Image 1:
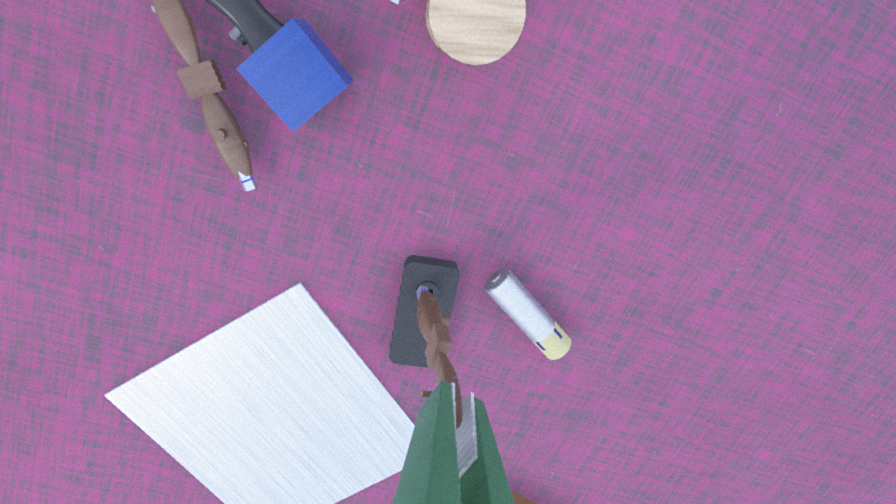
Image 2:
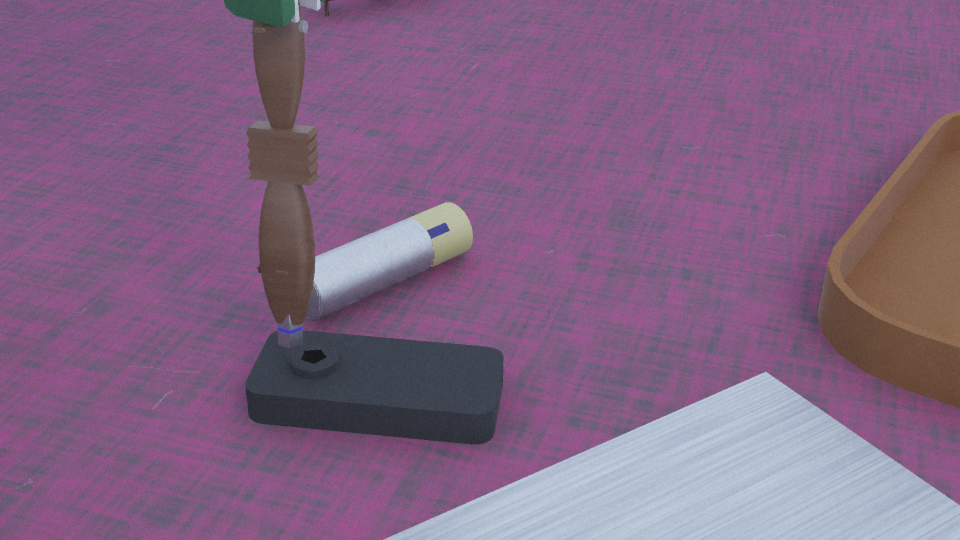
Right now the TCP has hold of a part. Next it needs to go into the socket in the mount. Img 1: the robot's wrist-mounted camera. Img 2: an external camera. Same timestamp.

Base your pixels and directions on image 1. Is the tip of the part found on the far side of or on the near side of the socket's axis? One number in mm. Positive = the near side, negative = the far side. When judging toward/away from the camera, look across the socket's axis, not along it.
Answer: 4.4
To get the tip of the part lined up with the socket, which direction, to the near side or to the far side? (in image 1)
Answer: far side
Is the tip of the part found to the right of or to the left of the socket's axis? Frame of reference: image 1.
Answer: left
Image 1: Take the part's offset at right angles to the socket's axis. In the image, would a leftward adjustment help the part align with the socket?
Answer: No
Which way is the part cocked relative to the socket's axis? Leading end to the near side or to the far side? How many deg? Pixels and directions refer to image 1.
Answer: near side, 1.4 degrees
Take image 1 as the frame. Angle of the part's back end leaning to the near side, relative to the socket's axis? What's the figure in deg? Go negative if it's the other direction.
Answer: -1.4
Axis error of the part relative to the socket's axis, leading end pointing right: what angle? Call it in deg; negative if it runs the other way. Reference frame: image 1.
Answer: -6.0
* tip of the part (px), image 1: [422, 290]
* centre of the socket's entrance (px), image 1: [427, 293]
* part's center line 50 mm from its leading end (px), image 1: [440, 359]
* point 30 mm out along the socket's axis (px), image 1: [429, 329]
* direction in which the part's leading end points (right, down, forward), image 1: [-0.18, -0.42, 0.89]
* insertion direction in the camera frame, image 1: [-0.07, -0.40, 0.91]
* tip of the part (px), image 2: [290, 342]
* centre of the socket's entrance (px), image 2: [313, 355]
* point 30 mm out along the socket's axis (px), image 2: [305, 235]
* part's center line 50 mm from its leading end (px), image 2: [281, 117]
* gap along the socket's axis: 5.1 mm
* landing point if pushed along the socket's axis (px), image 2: [292, 362]
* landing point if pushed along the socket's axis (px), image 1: [422, 285]
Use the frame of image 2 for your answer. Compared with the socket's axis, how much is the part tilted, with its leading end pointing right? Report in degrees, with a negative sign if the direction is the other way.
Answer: -1.9
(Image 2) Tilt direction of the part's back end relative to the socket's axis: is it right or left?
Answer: right
